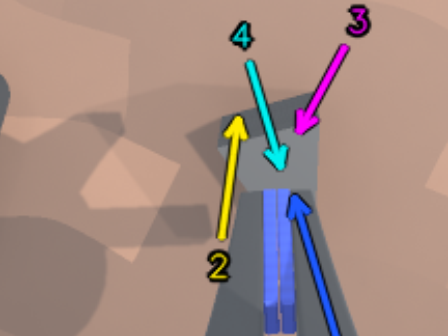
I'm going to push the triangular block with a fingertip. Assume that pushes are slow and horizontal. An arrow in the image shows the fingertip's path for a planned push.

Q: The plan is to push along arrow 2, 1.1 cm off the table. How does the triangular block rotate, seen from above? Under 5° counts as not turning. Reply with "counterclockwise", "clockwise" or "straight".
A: clockwise
